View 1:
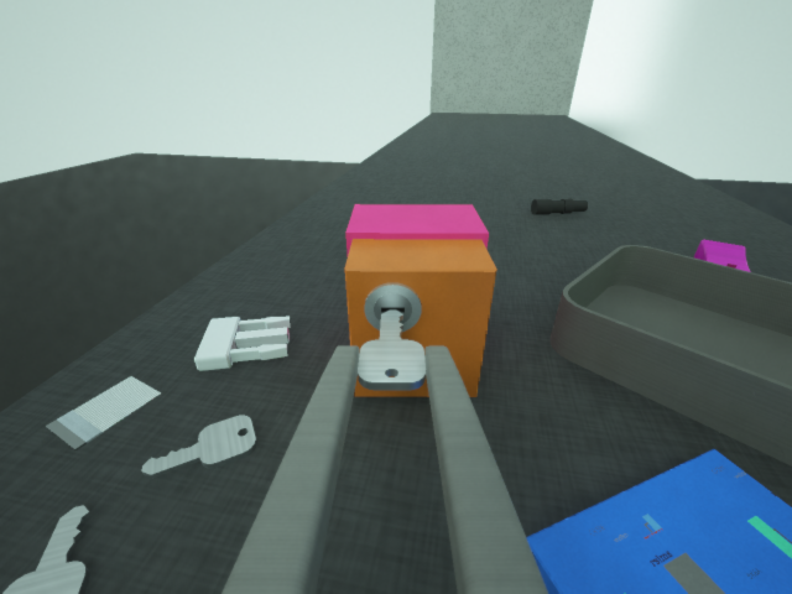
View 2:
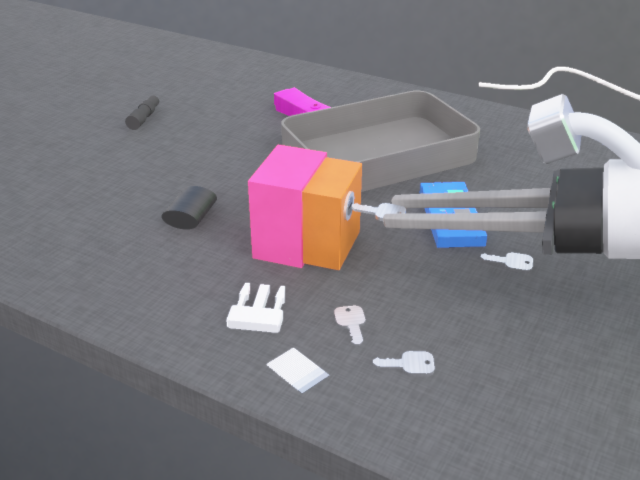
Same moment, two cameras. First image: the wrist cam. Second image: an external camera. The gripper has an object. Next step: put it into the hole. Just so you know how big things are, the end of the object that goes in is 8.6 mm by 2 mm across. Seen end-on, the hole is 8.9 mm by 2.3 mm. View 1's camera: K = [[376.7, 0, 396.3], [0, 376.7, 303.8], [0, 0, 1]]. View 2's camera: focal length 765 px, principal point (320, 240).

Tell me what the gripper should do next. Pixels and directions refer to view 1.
It's lined up and straight, so slide it straight in.
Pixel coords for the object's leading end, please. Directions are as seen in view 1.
(392, 312)
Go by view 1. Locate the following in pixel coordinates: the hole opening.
(392, 310)
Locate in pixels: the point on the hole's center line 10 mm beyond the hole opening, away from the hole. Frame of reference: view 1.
(392, 324)
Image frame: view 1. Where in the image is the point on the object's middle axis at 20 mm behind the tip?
(392, 344)
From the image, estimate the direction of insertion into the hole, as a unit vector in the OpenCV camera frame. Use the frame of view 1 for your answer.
[0.00, -0.52, 0.85]
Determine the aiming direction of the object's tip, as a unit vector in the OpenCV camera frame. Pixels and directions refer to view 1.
[0.00, -0.52, 0.85]
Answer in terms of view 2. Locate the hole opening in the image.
(350, 205)
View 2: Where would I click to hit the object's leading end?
(352, 206)
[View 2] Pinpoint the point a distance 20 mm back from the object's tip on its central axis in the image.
(378, 210)
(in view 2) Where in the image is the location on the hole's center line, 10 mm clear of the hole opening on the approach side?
(363, 208)
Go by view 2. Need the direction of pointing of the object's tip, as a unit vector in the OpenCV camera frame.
[-0.95, -0.18, 0.26]
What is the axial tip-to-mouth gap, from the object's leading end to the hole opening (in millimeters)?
1.6 mm
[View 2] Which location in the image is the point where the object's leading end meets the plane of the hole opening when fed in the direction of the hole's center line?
(350, 205)
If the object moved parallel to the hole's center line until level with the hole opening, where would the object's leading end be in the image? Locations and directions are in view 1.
(392, 310)
